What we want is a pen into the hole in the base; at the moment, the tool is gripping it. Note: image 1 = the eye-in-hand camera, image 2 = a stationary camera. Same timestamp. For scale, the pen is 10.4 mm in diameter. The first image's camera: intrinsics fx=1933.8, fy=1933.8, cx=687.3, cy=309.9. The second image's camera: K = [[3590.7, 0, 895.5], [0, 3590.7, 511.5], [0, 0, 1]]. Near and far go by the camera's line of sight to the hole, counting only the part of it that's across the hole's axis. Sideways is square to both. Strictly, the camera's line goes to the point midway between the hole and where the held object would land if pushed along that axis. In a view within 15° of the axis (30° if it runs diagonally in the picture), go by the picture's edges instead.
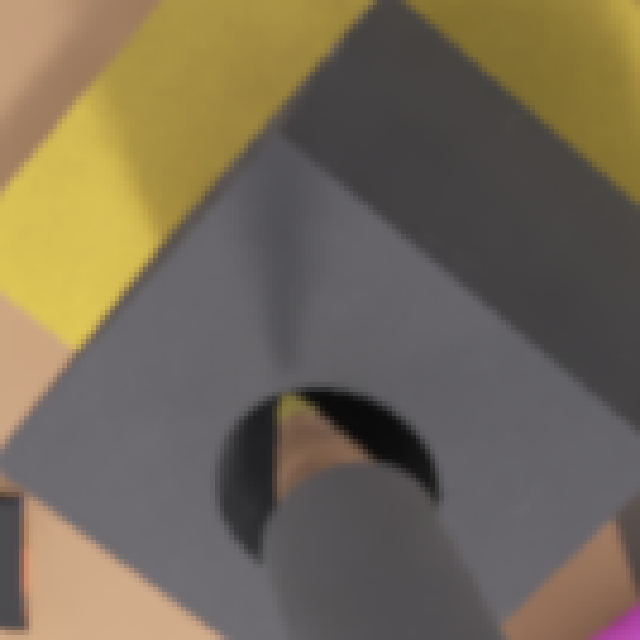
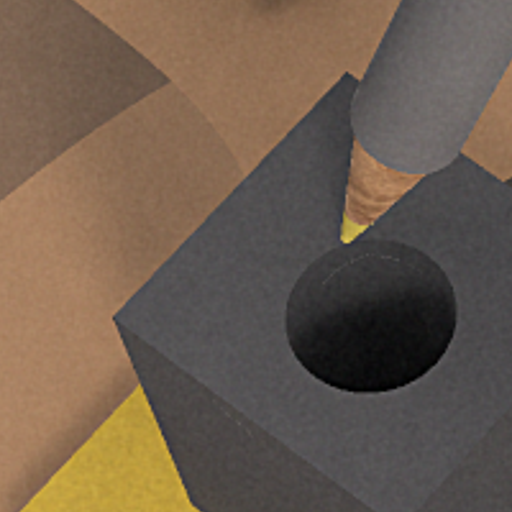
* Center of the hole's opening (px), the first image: (327, 490)
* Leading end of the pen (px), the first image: (288, 400)
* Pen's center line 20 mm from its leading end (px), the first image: (346, 531)
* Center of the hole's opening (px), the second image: (371, 315)
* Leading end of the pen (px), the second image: (346, 238)
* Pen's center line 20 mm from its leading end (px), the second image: (403, 131)
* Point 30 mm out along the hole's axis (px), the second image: (328, 157)
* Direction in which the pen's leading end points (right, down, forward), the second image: [-0.38, 0.40, 0.83]
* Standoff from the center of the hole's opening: 1.4 mm
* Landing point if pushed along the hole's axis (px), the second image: (348, 245)
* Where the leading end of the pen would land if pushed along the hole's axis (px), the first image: (292, 392)

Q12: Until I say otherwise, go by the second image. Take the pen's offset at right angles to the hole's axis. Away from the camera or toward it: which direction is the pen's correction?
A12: Toward the camera.

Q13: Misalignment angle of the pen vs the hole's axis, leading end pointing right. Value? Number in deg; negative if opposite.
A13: -21

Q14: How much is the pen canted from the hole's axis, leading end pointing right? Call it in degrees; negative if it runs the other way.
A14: -21

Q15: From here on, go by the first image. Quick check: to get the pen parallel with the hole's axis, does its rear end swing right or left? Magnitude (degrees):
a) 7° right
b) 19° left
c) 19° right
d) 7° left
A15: b
